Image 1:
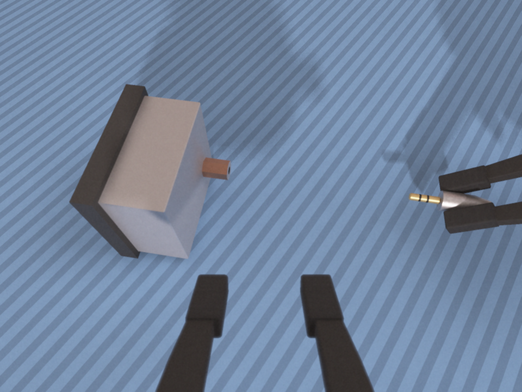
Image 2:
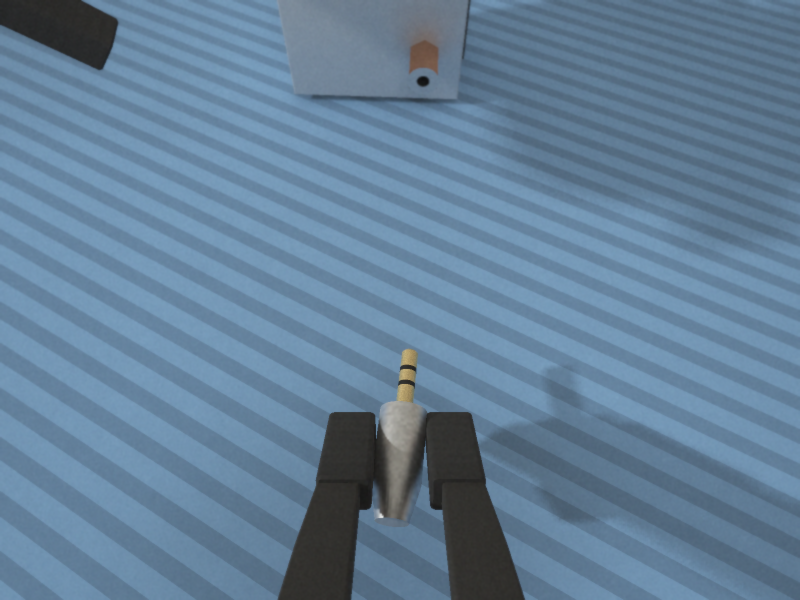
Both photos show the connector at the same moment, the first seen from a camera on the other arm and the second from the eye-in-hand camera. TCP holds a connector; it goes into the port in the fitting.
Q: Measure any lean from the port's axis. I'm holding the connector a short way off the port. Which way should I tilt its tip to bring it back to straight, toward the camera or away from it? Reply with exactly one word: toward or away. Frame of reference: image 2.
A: toward

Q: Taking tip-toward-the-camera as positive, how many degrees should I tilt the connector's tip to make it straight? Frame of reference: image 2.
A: 4.9 degrees

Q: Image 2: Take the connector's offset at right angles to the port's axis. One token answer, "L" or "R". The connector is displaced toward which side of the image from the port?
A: L

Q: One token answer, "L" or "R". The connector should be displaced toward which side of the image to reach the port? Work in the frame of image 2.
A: R

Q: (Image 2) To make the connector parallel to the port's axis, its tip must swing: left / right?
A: left

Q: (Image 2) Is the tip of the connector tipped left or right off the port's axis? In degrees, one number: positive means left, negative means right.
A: -3.4
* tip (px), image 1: (409, 196)
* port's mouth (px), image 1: (229, 170)
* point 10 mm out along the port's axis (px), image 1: (248, 173)
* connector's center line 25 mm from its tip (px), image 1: (464, 204)
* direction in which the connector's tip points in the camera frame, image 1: [-0.97, -0.15, 0.19]
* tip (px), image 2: (410, 351)
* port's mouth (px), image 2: (423, 81)
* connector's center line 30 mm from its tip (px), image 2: (395, 491)
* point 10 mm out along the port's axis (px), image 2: (422, 104)
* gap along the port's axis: 88.9 mm
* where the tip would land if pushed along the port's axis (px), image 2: (420, 81)
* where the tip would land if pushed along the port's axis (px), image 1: (228, 171)

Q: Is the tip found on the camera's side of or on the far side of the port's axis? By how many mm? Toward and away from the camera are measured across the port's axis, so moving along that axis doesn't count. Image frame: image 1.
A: camera's side, 0.4 mm

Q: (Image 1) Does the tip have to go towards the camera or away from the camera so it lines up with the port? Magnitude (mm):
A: away, 0.4 mm

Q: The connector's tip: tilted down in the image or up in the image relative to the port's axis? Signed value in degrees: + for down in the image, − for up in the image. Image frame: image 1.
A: -0.3
